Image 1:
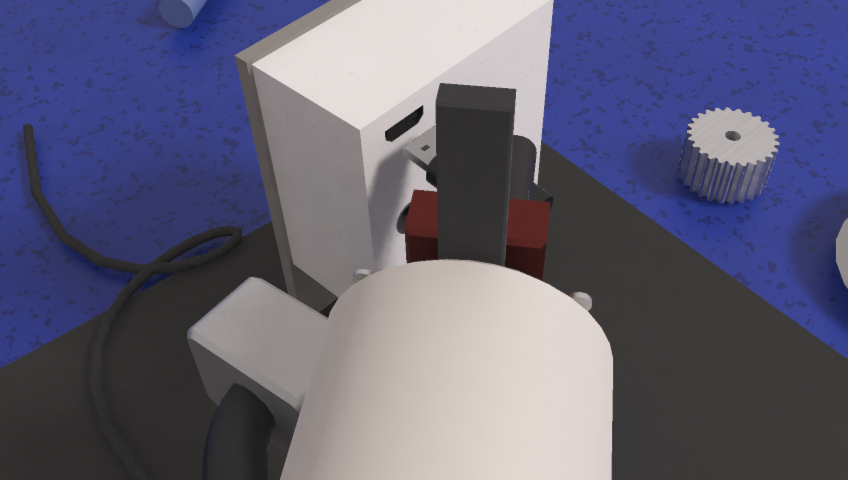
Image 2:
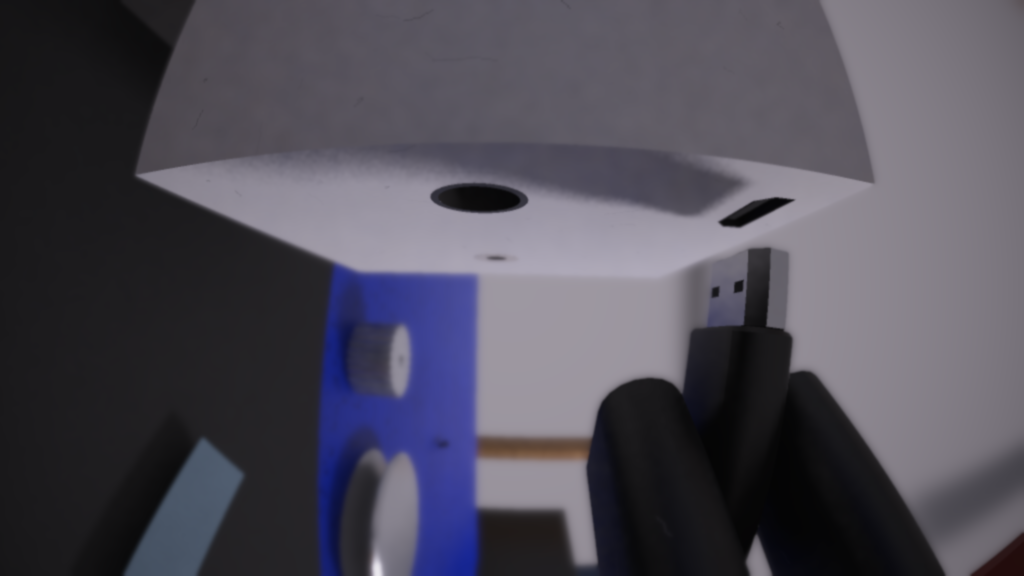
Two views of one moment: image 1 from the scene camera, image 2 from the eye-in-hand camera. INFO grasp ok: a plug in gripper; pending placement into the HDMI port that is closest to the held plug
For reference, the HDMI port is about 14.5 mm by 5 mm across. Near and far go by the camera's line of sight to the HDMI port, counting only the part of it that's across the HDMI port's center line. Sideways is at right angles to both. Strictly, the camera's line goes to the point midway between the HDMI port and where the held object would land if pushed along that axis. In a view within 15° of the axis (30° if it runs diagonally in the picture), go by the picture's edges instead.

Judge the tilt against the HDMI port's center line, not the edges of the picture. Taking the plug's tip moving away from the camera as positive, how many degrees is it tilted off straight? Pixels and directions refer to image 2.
4°
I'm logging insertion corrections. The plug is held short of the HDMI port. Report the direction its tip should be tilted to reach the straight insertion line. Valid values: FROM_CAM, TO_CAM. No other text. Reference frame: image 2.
TO_CAM
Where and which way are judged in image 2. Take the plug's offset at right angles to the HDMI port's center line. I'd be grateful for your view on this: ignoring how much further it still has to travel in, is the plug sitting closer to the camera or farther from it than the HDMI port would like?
closer
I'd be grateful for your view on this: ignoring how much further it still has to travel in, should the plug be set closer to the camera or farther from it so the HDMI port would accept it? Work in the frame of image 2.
farther
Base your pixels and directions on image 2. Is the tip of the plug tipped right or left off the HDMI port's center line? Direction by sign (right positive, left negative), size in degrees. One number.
6
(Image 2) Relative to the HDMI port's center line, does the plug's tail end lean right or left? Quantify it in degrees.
Left, 6°
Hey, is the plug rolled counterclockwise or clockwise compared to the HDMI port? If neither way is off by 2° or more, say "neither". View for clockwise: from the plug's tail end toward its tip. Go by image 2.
neither
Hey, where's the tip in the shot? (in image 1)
x=420, y=139
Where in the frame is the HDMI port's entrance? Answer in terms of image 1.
x=404, y=125
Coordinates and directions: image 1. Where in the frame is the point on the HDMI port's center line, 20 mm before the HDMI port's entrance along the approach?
x=462, y=158
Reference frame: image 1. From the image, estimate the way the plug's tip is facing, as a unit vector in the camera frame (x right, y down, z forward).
[-0.72, -0.56, 0.40]
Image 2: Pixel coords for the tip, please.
x=743, y=258
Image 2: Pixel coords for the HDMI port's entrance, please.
x=750, y=213
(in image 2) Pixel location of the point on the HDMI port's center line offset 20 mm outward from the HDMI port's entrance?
x=754, y=372
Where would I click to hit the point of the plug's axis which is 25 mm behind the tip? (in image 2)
x=718, y=460
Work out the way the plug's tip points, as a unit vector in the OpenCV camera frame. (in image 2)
[0.15, -0.98, 0.11]
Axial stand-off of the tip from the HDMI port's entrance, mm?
5.9 mm
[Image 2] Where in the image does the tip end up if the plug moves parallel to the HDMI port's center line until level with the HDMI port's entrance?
x=740, y=212
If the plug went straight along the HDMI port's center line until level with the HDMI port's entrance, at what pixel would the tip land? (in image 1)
x=404, y=130
